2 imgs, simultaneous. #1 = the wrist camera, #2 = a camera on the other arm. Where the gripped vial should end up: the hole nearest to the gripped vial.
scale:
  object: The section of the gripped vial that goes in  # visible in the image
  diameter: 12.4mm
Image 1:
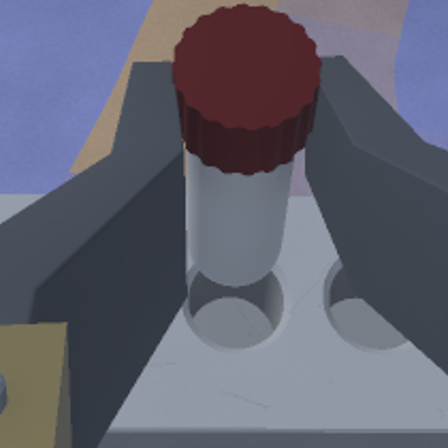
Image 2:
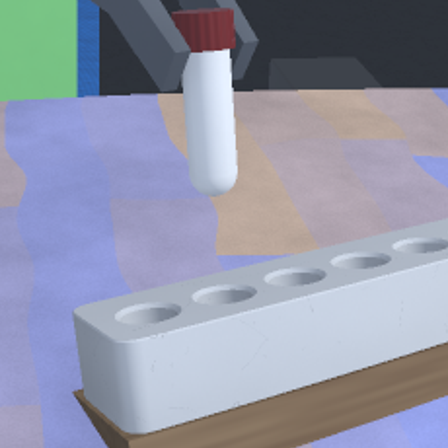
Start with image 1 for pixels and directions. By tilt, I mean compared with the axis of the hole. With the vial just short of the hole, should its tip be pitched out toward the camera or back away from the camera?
Back away from the camera
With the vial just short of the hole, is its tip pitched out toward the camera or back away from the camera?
Out toward the camera
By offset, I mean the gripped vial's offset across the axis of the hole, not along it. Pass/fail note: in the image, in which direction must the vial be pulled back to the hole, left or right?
Right
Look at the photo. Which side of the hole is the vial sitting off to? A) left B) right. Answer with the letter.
A
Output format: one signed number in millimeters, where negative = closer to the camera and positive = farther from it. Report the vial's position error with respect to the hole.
-3.5
